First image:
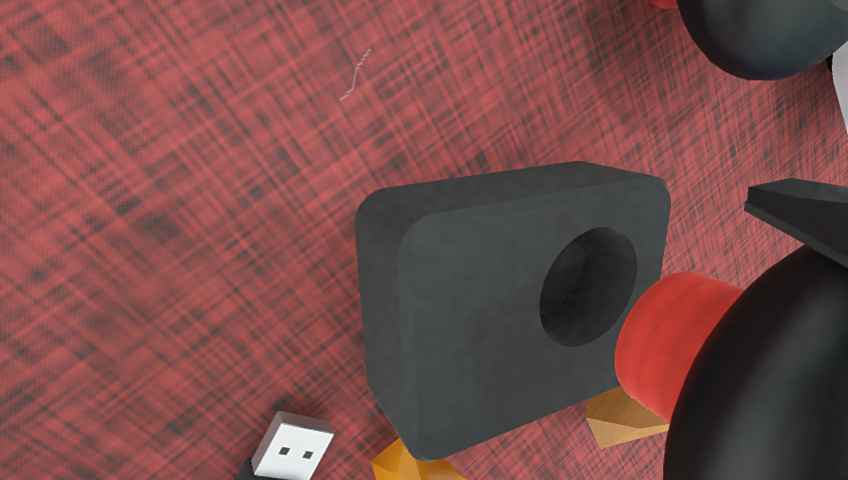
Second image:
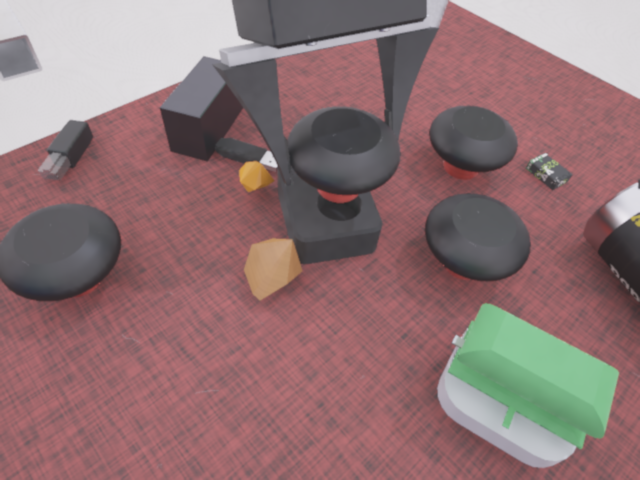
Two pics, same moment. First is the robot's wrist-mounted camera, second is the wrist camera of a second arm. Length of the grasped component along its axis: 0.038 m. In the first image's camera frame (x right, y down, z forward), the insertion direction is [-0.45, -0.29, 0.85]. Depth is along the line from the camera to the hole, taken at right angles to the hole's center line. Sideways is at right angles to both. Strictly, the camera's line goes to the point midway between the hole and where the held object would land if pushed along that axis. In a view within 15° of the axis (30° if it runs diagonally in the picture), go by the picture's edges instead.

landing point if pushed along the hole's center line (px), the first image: (595, 298)
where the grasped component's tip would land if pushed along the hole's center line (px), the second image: (335, 205)
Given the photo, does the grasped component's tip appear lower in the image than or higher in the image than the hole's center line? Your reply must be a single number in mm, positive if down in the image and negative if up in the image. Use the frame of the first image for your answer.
+1.3
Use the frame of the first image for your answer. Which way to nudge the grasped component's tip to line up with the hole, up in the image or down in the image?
up
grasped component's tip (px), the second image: (338, 186)
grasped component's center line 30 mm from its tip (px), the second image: (344, 143)
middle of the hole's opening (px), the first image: (590, 288)
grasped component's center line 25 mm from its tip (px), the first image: (826, 419)
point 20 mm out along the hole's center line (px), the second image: (343, 178)
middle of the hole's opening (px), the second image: (339, 203)
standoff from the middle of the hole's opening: 16.3 mm
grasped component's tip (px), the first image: (663, 334)
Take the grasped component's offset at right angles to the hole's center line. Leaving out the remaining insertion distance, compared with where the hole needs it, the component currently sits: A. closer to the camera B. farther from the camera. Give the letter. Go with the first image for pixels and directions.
B
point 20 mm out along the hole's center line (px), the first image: (678, 333)
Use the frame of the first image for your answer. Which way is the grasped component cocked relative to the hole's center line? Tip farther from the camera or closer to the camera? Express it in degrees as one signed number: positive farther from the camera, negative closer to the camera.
0
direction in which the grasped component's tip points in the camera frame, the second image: [-0.06, 0.60, 0.80]
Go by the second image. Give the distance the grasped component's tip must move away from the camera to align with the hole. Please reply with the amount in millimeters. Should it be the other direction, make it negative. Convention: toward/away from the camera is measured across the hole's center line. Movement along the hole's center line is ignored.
+2.4
